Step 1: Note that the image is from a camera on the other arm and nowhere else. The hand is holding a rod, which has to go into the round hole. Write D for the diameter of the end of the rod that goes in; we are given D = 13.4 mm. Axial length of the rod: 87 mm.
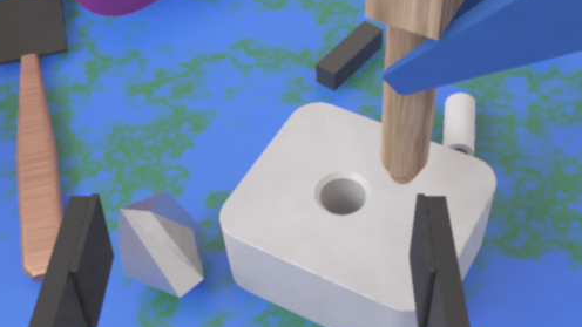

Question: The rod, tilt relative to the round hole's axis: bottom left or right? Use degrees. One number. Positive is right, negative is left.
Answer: 0
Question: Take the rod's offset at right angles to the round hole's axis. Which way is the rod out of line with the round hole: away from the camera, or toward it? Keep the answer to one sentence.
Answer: It is out of line toward the camera.
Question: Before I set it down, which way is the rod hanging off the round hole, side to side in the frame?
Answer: Right
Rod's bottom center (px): x=402, y=175
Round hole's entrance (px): x=342, y=193
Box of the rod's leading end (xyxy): [390, 166, 414, 184]
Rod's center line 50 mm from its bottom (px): x=414, y=39
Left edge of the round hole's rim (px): x=319, y=192
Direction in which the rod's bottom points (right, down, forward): [0.04, 0.56, 0.83]
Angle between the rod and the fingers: 49°
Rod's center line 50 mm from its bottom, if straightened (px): x=414, y=39
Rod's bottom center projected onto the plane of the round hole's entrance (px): x=400, y=198
